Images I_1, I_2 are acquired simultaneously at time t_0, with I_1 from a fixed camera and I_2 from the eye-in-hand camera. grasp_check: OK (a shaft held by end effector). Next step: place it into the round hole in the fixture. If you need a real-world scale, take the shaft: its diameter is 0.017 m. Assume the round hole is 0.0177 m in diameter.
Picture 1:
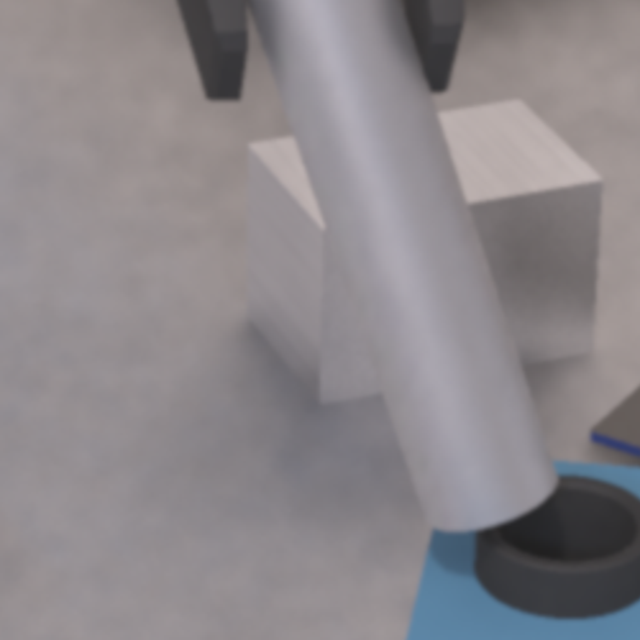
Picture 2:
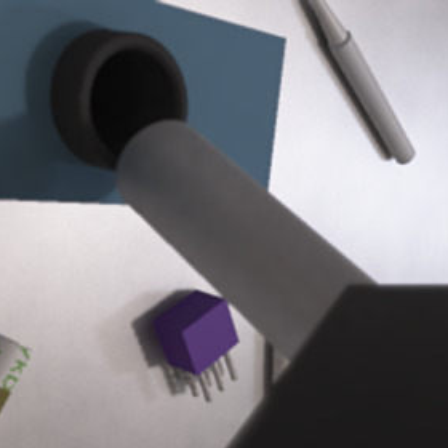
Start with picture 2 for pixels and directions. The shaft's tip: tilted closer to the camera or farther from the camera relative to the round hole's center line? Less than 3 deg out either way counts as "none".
Farther
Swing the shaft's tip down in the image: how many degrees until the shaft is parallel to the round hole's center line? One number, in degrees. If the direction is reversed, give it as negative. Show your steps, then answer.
Tip at [162, 167]
30 mm back along its center line: [268, 263]
If it were straight, that would be at [297, 198]
The difference has a component of 69.4 px down in the image
At about 6.65 px/mm, that's 69.4 / 6.65 = 10.4 mm
Its back end leans asin(10.4 / 30) = 20° that way, so its tip points up in the image
=> 20
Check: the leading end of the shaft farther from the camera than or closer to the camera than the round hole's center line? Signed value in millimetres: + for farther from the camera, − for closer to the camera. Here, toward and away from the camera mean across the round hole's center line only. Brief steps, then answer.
Picture 2: tip at [162, 167], round hole at [137, 105]
Picture 1: tip at [491, 497], round hole at [567, 520]
Let g be the gap along the axis, d the offset away from picture 2's camera, and s the offset downward in picture 2
s ≈ 9.1 mm
In picture 2 it looks 4.8 mm out along the axis: 0.64 g + 0.77 d - 0.04 s = 4.8
In picture 1 it looks 2.3 mm out along the axis: 0.85 g - 0.52 d + 0.07 s = 2.3
Solving: g = 4.0 mm, d = 3.4 mm
=> 3.4
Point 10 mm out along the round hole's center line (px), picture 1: [570, 450]
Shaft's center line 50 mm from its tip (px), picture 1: [366, 127]
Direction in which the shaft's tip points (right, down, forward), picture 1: [0.29, 0.89, 0.36]
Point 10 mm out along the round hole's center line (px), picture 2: [179, 113]
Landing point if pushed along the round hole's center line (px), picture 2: [146, 164]
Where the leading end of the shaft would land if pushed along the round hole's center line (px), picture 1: [490, 525]
